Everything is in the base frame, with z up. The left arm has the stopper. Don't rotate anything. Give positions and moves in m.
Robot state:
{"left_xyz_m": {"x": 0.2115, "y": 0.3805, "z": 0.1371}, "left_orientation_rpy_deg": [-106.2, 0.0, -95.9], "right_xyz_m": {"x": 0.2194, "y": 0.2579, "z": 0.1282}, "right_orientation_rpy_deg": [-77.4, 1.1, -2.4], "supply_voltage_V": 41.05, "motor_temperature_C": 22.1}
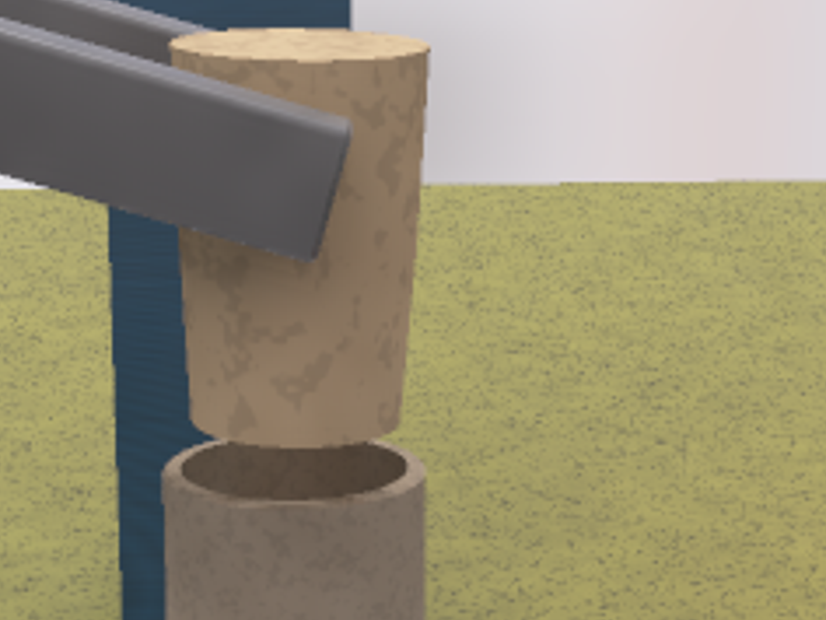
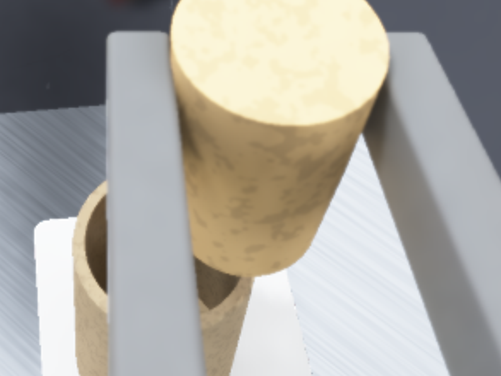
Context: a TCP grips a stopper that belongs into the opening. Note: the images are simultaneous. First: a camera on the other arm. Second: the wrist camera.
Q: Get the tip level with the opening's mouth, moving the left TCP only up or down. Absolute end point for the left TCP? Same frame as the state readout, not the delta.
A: {"x": 0.2115, "y": 0.3805, "z": 0.1291}

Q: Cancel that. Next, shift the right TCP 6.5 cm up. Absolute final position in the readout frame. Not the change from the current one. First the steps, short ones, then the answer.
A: Now at {"x": 0.2194, "y": 0.2579, "z": 0.1282}
Move by {"x": 0.0000, "y": 0.0000, "z": 0.0650}
x: 0.2194 + 0.0000 = 0.2194
y: 0.2579 + 0.0000 = 0.2579
z: 0.1282 + 0.0650 = 0.1932
Answer: {"x": 0.2194, "y": 0.2579, "z": 0.1932}

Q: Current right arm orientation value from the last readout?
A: [-77.4, 1.1, -2.4]
